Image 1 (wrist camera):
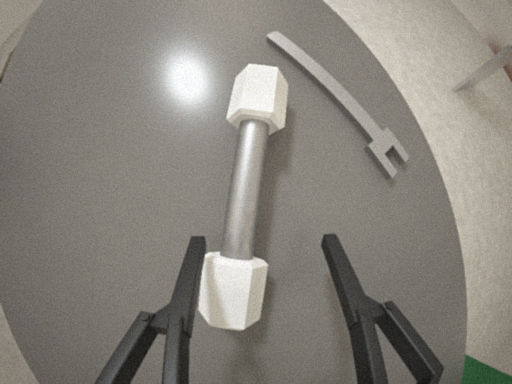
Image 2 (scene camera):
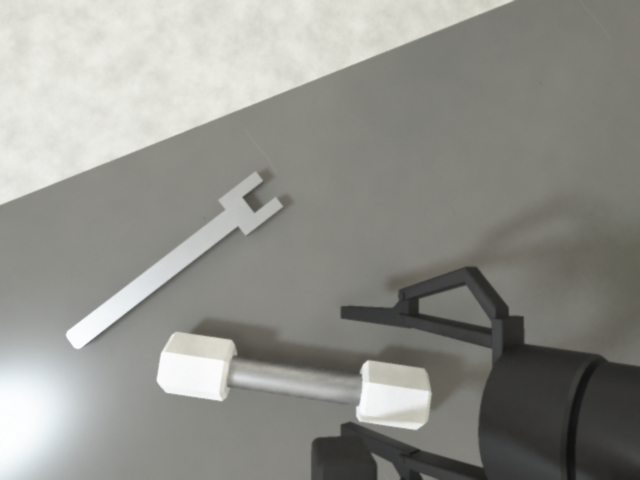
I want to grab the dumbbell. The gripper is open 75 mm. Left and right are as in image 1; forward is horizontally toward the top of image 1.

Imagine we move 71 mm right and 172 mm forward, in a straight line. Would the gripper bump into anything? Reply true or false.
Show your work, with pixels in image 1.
Path of the gripper's tip: [265, 242] to [337, 46]
Height above the table: 38 mm to 38 mm
After 95 mm, a finger hits the dumbbell at [262, 110].
Answer: true

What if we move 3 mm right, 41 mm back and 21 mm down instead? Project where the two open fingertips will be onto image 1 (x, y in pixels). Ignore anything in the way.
[216, 292] and [314, 289]

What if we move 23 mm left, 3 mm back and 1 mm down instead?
[172, 245] and [287, 246]

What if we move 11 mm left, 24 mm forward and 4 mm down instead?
[192, 204] and [304, 203]
